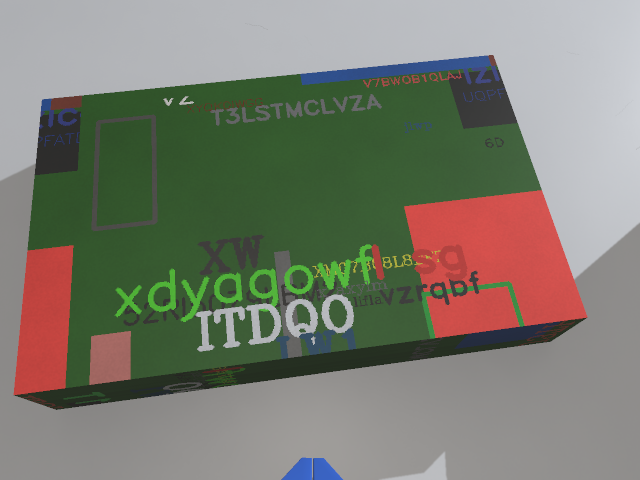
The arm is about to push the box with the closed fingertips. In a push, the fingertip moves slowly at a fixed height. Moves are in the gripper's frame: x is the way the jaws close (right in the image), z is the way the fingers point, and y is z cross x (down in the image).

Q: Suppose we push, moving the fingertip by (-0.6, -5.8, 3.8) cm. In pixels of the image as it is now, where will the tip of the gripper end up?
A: (296, 258)

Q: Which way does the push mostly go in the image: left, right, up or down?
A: up

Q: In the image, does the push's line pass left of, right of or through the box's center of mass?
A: Through it

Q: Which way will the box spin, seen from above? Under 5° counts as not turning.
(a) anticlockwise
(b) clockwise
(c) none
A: c
